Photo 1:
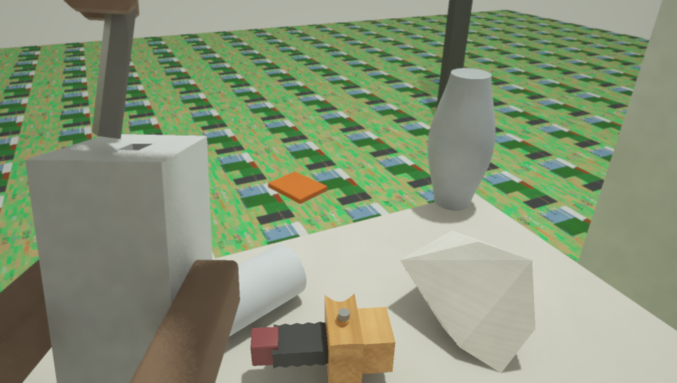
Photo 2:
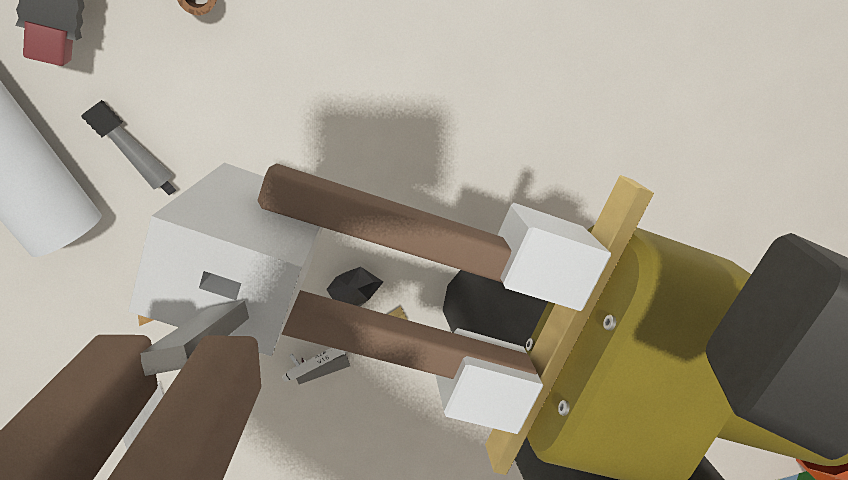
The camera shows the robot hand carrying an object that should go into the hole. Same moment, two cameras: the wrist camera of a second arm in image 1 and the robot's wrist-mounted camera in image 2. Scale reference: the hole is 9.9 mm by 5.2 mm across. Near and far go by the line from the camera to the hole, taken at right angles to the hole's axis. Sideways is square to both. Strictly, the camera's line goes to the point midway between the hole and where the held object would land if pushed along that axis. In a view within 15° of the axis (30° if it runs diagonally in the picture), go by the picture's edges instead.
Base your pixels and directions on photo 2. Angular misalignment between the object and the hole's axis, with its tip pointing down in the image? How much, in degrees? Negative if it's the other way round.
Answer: 11
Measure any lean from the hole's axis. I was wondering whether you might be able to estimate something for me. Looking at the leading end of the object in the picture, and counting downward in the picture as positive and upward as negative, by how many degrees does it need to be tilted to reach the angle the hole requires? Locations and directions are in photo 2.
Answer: -11°
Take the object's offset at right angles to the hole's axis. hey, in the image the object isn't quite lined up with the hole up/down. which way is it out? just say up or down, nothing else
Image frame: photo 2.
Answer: down
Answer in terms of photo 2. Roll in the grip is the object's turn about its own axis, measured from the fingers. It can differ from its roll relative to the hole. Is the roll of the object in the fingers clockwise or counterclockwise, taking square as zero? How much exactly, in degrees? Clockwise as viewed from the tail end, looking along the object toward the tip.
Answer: 13° counterclockwise
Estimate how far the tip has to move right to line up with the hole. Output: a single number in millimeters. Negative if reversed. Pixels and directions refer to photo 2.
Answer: -3
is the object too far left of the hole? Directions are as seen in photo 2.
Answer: no
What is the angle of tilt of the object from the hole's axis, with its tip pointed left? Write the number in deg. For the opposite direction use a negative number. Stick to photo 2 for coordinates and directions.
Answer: -4
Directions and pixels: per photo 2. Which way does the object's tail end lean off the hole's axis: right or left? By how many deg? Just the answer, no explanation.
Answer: 4° left
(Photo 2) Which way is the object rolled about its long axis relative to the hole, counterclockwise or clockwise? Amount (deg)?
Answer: 33° counterclockwise
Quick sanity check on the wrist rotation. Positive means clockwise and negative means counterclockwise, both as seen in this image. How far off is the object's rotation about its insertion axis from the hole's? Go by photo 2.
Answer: -33°
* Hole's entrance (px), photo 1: (135, 146)
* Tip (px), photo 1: (106, 135)
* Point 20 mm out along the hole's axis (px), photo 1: (128, 61)
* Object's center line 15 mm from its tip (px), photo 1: (113, 70)
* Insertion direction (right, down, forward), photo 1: [-0.02, 0.97, 0.25]
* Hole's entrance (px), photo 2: (220, 285)
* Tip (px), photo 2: (229, 312)
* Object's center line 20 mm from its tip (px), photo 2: (196, 337)
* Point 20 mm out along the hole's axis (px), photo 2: (193, 322)
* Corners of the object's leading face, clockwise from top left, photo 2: (209, 307), (244, 300), (249, 318), (214, 324)
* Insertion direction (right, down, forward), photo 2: [-0.01, -0.34, 0.94]
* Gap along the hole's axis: 3 mm
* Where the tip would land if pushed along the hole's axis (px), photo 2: (233, 306)
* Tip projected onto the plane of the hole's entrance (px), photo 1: (107, 149)
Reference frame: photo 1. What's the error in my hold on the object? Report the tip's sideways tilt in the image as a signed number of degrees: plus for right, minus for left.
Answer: -11°
